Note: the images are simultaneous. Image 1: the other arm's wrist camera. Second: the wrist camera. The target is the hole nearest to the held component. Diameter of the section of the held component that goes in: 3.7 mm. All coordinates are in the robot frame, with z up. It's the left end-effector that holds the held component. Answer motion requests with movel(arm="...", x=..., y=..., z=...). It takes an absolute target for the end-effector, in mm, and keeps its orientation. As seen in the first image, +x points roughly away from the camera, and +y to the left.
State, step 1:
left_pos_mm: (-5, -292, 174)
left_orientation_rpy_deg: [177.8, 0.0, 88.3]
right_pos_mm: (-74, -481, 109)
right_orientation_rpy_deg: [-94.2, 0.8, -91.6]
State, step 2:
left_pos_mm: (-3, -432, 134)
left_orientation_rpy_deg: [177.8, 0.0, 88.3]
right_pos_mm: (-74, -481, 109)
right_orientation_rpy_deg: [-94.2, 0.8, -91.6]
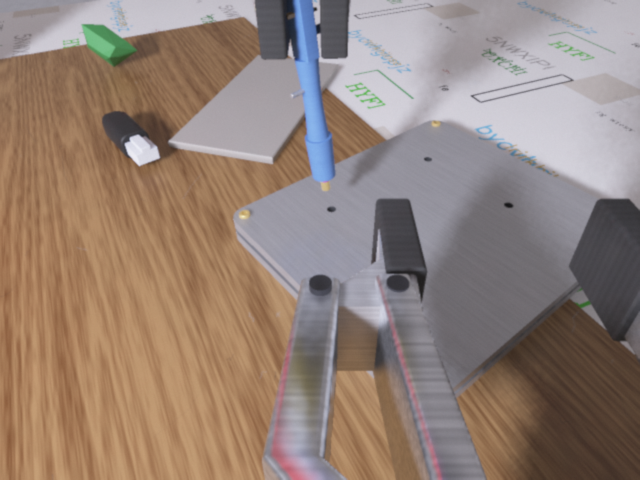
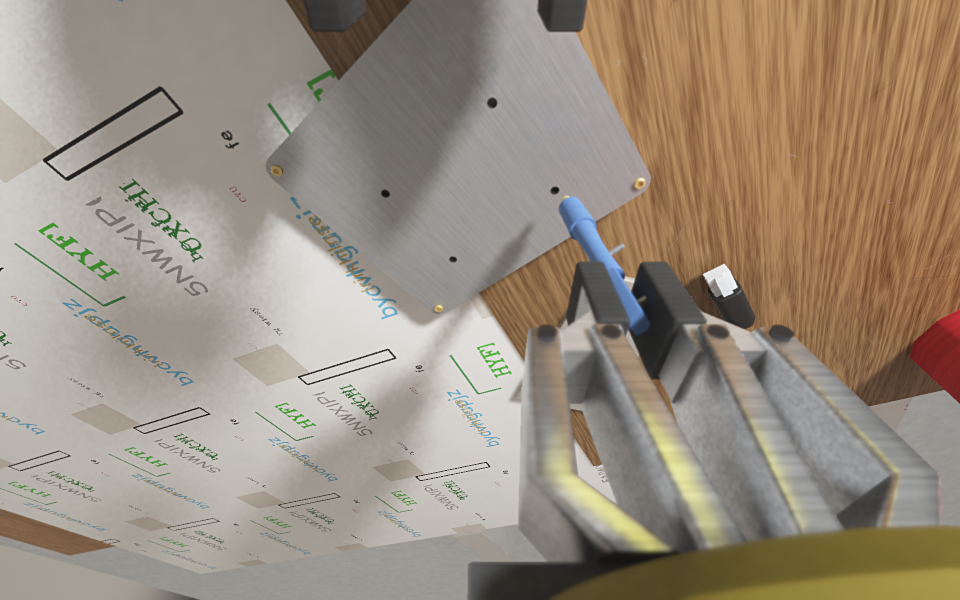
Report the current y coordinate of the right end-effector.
-481 mm
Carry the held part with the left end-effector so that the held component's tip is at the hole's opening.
movel(arm="left", x=-1, y=-434, z=121)
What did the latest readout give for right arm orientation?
[-94.2, 0.8, -91.6]
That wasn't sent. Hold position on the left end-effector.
movel(arm="left", x=-3, y=-432, z=134)
